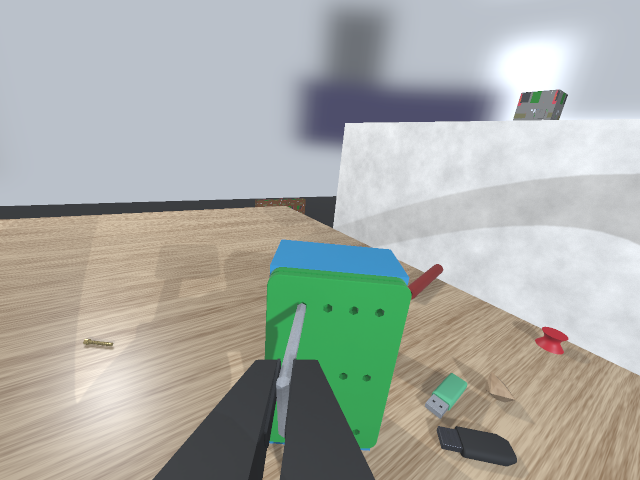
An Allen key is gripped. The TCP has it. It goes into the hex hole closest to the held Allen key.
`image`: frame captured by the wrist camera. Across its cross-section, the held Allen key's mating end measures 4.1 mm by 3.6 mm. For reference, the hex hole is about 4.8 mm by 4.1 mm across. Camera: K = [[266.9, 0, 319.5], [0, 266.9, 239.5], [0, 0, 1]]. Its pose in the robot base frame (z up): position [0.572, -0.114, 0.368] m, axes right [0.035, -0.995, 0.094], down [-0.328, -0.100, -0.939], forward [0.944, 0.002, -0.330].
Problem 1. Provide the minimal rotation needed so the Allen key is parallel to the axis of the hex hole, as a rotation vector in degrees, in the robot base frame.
[0, -4, 3]

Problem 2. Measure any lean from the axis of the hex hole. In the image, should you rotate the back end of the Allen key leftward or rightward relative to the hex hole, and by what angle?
Rightward, 3°

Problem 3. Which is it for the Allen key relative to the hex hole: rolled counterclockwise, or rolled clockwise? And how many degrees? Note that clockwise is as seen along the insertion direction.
Can't tell exactly from this view: somewhere between 3° clockwise and 27° counterclockwise. I'd look again from closer, or from another side.

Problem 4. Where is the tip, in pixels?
(301, 307)

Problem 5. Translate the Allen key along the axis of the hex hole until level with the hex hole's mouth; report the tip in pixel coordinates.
(302, 302)

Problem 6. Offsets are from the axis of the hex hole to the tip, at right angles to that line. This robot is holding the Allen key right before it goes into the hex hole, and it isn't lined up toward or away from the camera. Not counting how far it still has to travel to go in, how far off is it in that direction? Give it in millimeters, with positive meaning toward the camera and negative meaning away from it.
+1.9 mm

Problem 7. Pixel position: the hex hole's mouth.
(301, 306)

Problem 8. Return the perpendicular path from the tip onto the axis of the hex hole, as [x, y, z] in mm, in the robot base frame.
[0.0, 0.1, -1.9]

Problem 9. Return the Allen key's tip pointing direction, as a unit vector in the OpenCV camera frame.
[0.05, -0.26, 0.96]

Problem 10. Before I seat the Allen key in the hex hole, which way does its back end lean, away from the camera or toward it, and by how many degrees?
Toward the camera, by 4 degrees.

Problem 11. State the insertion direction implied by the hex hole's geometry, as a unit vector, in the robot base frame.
[1.00, 0.03, 0.00]

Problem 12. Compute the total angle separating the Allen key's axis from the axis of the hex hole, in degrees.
5
